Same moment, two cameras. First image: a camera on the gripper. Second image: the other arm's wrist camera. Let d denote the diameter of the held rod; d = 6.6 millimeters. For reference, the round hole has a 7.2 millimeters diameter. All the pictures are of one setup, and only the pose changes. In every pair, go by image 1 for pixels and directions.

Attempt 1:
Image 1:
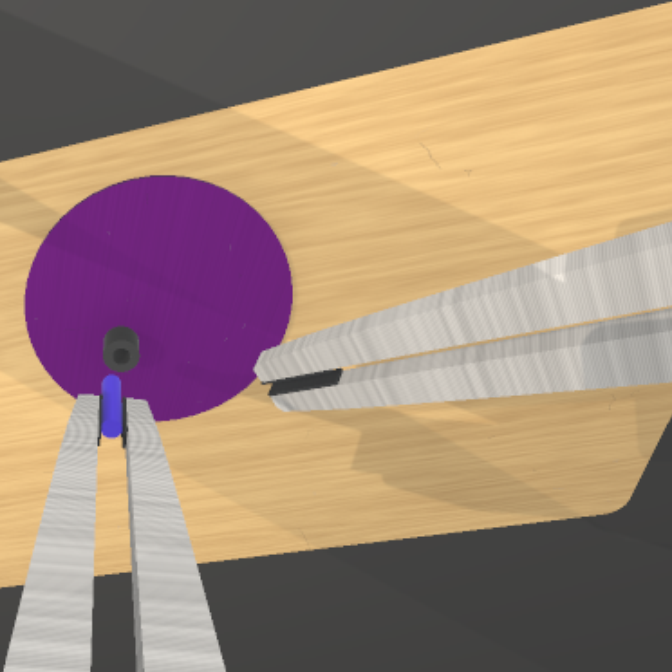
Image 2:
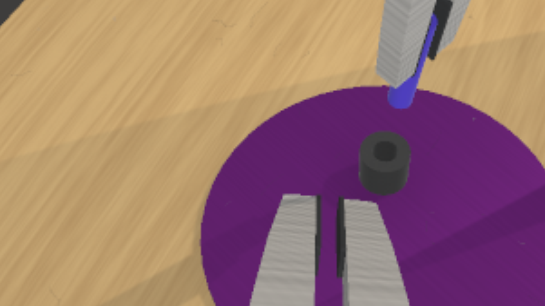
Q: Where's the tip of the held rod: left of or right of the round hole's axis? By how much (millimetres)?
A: 4 mm left
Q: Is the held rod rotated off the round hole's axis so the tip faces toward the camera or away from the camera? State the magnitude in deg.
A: 8° away
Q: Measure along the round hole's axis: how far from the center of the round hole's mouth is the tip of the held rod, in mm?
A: 20 mm

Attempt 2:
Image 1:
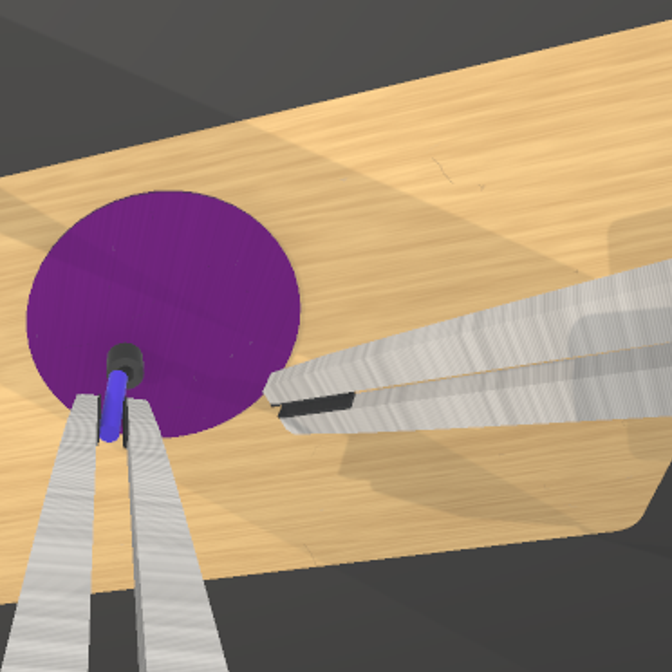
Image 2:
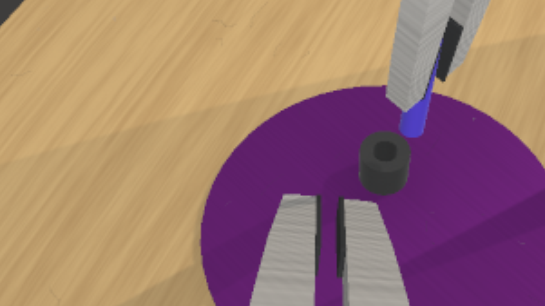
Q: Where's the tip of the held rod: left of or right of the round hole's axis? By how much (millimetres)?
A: 3 mm left
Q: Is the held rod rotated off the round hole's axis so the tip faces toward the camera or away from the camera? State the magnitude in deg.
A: 1° away
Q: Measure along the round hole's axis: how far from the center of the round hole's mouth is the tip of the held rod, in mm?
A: 12 mm

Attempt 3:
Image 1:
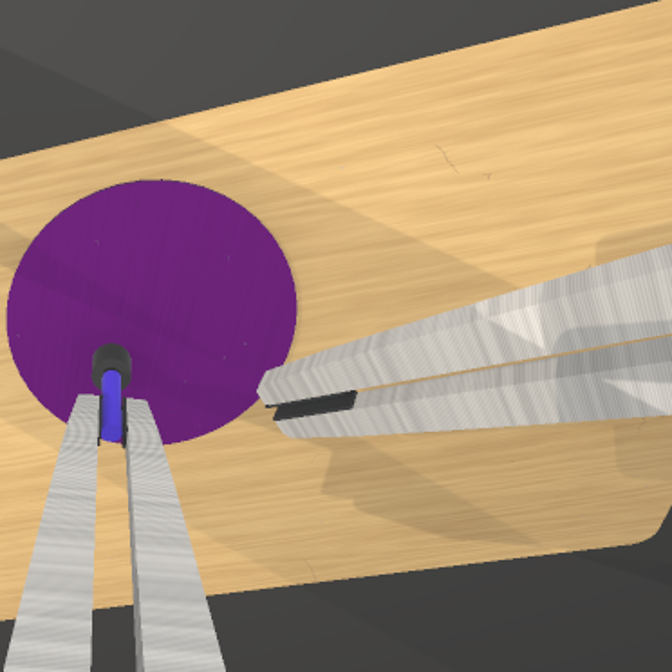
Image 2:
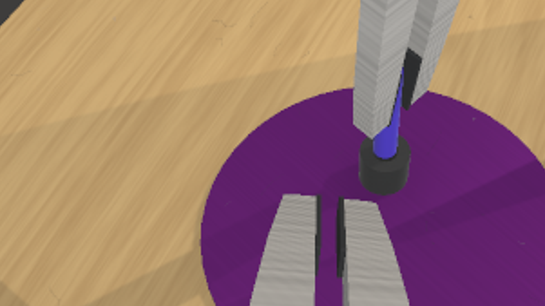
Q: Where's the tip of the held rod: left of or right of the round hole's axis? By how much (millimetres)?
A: 0 mm
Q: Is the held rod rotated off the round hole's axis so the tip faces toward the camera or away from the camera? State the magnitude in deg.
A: 0°
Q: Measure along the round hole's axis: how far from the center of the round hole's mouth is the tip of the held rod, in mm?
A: 1 mm

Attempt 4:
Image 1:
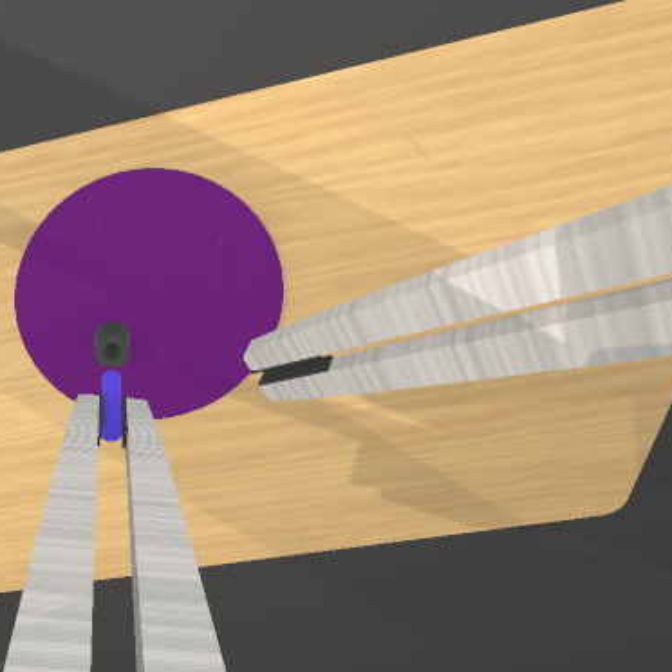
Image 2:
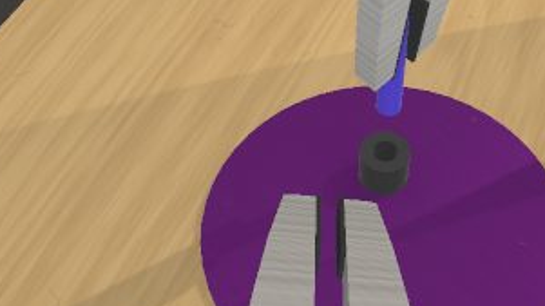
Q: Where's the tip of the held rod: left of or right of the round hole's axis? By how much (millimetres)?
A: 0 mm
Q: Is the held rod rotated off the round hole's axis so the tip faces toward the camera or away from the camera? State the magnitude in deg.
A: 0°
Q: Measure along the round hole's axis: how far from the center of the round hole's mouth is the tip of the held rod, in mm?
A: 20 mm
